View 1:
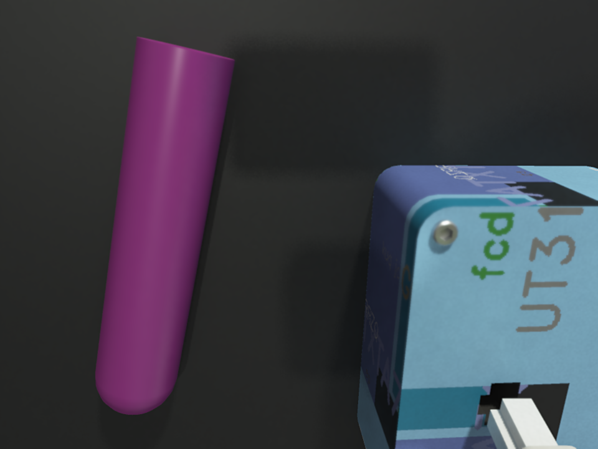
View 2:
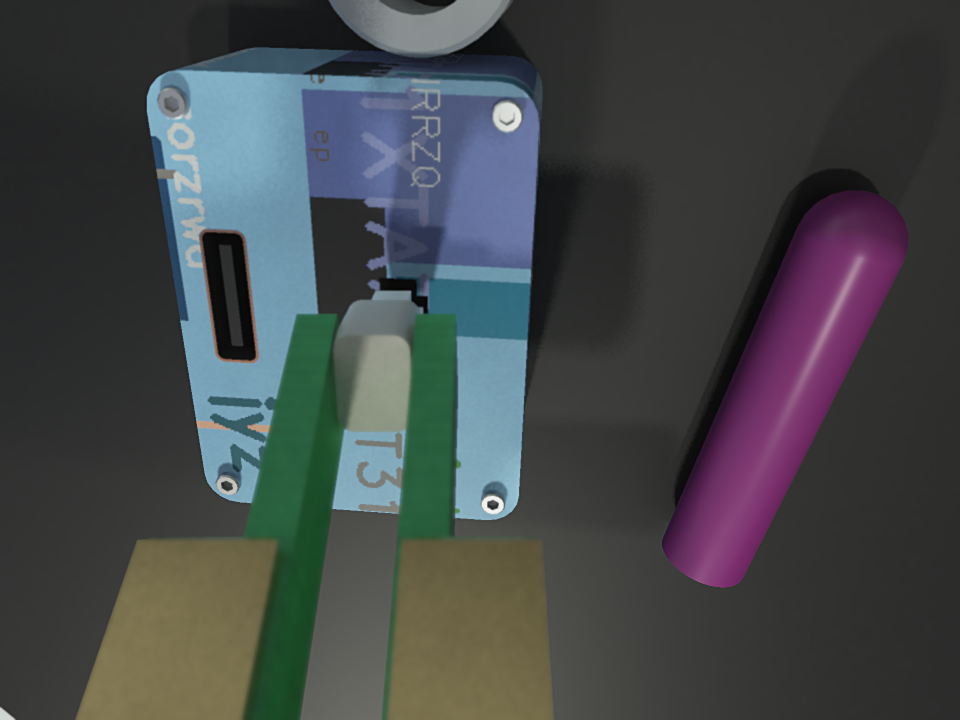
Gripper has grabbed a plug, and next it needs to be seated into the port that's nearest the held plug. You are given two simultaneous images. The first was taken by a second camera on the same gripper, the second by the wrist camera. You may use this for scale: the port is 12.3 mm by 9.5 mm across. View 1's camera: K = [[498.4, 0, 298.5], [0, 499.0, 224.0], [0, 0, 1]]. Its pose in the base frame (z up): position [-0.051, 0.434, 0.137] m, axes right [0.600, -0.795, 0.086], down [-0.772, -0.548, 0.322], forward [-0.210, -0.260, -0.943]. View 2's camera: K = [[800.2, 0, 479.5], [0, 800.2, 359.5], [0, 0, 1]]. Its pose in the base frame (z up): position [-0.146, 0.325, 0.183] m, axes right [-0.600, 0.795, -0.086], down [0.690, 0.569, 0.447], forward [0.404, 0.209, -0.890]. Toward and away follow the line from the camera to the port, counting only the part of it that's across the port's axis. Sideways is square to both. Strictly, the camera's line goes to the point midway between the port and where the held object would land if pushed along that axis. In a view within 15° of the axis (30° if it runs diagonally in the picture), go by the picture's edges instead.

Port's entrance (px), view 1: [502, 404]
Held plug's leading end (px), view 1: [511, 417]
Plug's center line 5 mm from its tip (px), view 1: [520, 434]
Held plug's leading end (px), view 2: [394, 319]
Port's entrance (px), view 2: [398, 307]
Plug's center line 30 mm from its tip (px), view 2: [375, 378]
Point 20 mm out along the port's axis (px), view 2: [378, 352]
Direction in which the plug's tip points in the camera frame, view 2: [0.00, -0.35, 0.94]
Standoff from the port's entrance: 5.0 mm
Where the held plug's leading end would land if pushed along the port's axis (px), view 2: [399, 309]
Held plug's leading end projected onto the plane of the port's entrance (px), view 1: [501, 402]
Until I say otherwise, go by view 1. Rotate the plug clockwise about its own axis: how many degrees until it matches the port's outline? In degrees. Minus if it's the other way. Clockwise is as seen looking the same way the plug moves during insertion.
2
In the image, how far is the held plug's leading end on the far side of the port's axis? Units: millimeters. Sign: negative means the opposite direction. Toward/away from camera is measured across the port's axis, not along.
-0.3
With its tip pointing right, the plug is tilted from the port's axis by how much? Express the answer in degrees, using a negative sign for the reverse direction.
7
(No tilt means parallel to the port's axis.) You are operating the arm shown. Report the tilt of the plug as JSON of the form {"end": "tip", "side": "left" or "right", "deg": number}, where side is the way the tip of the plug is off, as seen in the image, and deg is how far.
{"end": "tip", "side": "right", "deg": 7}
